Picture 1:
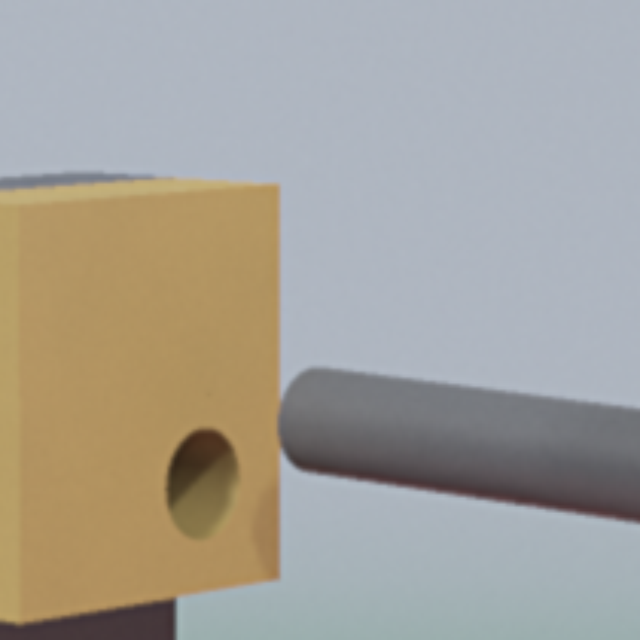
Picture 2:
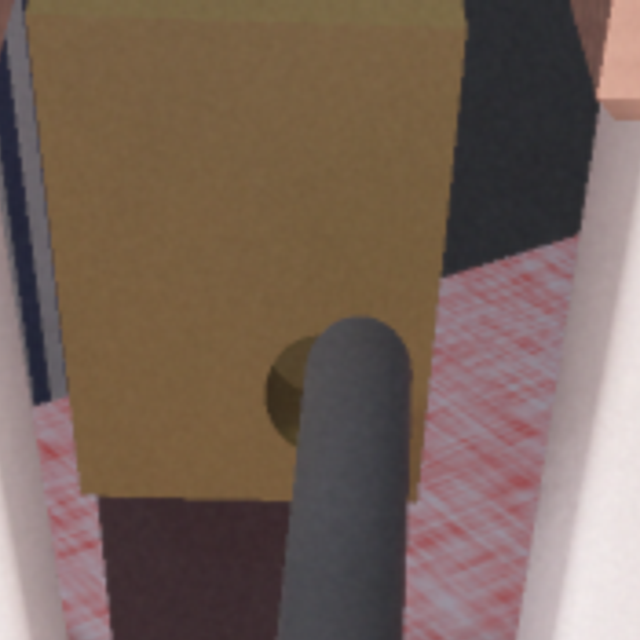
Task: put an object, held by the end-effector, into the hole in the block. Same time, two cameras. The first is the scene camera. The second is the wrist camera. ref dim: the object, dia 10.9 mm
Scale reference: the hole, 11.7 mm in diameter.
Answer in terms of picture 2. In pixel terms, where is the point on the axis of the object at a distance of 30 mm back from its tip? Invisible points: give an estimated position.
[346, 554]
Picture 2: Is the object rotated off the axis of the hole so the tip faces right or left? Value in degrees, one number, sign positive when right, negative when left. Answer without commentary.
3.6
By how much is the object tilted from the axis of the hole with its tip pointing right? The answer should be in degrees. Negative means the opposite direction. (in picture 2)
3.6
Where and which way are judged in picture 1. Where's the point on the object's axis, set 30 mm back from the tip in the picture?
[541, 452]
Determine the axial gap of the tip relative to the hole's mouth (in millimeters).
11.7 mm
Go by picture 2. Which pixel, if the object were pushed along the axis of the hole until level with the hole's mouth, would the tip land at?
[355, 320]
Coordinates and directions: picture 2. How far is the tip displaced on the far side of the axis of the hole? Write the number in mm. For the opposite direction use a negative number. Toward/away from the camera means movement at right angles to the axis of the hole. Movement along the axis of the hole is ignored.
-6.9
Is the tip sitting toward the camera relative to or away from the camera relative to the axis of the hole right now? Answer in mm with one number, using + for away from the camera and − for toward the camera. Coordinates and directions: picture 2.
-6.9
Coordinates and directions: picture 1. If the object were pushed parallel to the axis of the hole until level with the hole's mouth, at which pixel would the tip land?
[226, 410]
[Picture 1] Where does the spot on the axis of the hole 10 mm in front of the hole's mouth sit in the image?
[277, 492]
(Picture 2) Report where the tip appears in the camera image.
[358, 377]
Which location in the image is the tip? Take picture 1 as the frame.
[314, 419]
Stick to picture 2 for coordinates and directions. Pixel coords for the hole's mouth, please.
[317, 395]
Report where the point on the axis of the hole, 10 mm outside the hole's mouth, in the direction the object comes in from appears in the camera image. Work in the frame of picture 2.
[318, 444]
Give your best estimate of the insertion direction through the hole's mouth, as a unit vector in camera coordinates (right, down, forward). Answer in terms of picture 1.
[-0.68, -0.03, 0.73]
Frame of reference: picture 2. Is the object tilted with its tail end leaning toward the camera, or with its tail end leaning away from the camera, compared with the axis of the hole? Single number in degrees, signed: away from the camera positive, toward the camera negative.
0.7
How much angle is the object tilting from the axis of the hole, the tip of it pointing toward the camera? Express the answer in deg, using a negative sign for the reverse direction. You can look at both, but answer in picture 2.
0.7
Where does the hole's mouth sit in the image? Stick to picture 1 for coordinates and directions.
[203, 483]
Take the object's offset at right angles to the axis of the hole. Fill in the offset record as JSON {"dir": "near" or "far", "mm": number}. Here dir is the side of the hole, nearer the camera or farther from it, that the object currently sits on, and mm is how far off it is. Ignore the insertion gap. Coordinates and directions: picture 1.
{"dir": "far", "mm": 2.5}
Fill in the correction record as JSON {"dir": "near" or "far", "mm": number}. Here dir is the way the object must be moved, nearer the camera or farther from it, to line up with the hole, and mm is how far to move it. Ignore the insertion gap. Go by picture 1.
{"dir": "near", "mm": 2.5}
